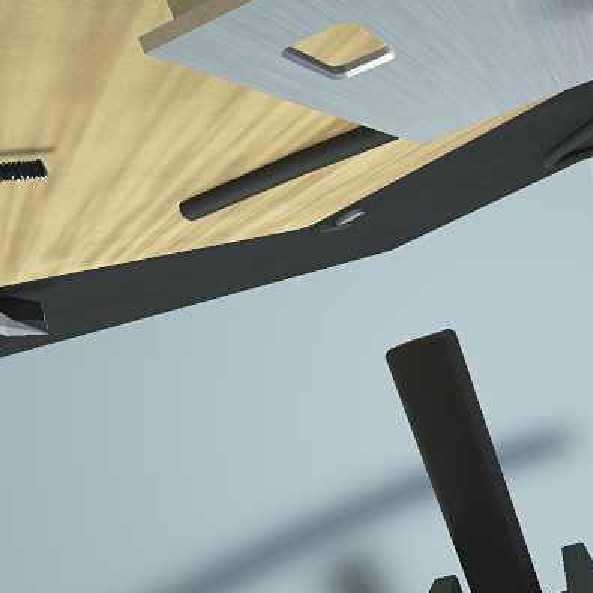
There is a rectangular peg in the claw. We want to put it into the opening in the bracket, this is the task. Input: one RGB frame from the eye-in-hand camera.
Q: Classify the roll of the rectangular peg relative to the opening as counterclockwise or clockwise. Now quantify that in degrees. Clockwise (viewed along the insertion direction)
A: Clockwise, 11°
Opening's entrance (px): (342, 54)
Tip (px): (420, 338)
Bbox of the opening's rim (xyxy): [280, 22, 396, 79]
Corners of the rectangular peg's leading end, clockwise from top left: (387, 350), (407, 341), (450, 328), (437, 334)
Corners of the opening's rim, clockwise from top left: (280, 52), (347, 22), (396, 55), (339, 79)
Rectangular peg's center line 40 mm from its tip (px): (501, 569)
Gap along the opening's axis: 38.0 mm
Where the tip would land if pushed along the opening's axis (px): (325, 58)
